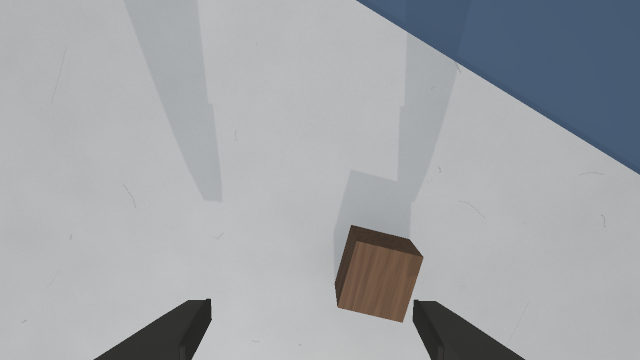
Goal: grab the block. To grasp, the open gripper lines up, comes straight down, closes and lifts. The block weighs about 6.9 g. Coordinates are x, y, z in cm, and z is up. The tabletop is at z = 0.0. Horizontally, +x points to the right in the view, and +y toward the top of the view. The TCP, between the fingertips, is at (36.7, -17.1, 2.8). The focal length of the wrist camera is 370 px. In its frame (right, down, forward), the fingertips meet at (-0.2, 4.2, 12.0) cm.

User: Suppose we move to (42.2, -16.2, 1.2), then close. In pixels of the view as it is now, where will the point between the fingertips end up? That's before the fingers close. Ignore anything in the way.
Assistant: (464, 262)

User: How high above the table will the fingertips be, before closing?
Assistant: 1.2 cm

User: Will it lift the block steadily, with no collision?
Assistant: No.
